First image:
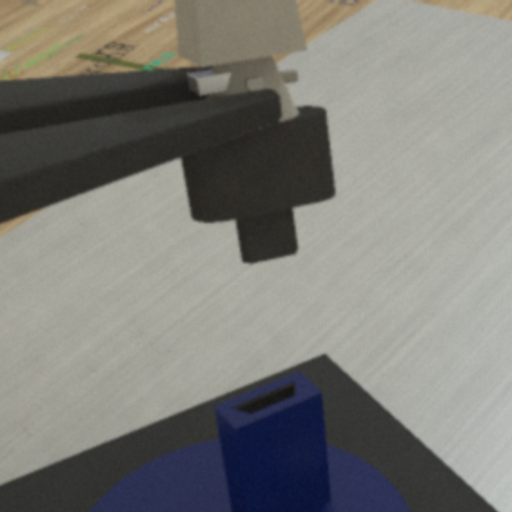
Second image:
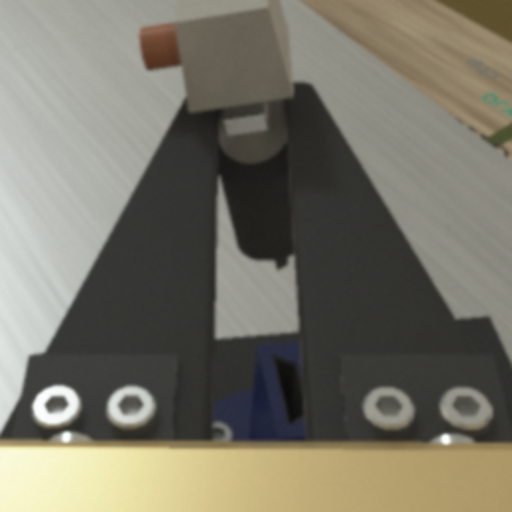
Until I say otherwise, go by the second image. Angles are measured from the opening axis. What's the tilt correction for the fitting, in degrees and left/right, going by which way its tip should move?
14° left

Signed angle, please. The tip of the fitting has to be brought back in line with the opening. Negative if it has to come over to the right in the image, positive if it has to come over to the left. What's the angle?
14°

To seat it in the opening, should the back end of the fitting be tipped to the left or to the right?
right

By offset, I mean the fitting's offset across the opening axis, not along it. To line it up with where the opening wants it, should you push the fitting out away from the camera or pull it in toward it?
Pull in

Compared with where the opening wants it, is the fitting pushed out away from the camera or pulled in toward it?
Pushed out

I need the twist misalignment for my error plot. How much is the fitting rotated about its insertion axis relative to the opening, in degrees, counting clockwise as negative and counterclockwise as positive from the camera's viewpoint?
-9°

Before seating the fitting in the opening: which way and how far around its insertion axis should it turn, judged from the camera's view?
counterclockwise 9°

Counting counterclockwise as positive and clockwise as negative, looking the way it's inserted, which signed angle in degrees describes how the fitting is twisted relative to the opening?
-9°

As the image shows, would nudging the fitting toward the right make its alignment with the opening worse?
No
